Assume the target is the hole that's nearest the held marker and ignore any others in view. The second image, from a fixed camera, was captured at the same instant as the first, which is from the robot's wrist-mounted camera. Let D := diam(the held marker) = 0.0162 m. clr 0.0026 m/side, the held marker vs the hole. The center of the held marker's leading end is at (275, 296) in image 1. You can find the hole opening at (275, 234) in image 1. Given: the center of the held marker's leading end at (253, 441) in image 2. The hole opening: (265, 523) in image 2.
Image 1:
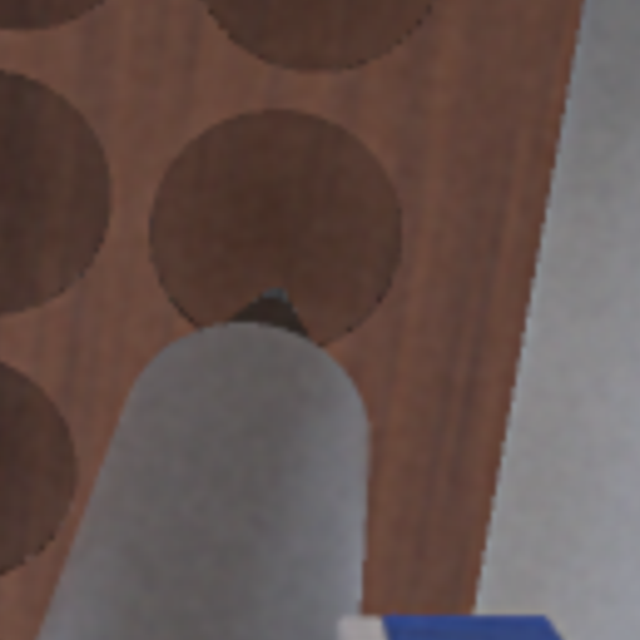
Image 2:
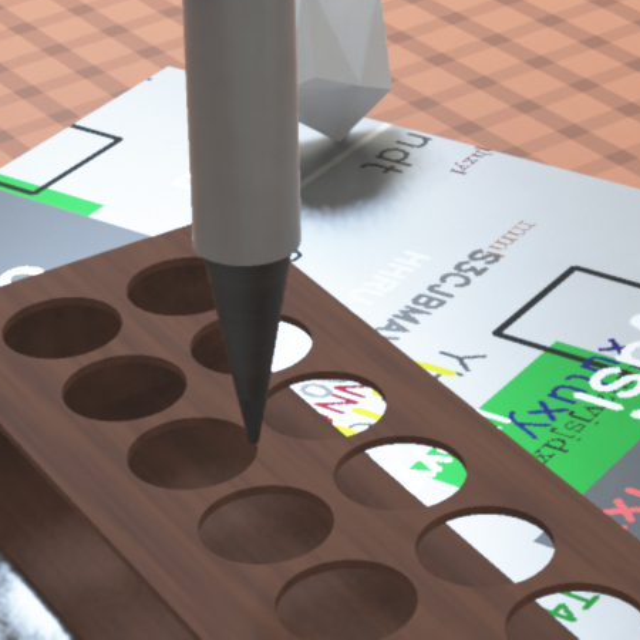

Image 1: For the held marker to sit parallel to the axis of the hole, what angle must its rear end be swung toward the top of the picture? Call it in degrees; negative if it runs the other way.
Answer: 0.6

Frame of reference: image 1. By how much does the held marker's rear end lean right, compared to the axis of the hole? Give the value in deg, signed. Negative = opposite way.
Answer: -3.5

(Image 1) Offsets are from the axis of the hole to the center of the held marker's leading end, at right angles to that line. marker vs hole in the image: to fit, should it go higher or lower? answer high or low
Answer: high
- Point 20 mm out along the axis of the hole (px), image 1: (276, 298)
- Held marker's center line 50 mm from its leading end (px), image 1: (225, 534)
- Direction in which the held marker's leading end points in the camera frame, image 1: [0.09, -0.28, 0.96]
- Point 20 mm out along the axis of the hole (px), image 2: (256, 414)
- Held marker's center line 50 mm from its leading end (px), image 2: (243, 143)
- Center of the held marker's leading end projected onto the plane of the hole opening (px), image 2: (260, 519)
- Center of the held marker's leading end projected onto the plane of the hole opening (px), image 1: (275, 250)

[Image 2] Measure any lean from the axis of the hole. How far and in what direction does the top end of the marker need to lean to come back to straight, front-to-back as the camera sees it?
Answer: 2.5° toward the camera

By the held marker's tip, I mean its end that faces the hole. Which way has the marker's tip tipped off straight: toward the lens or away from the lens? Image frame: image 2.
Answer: Toward the lens, by 2.5°.
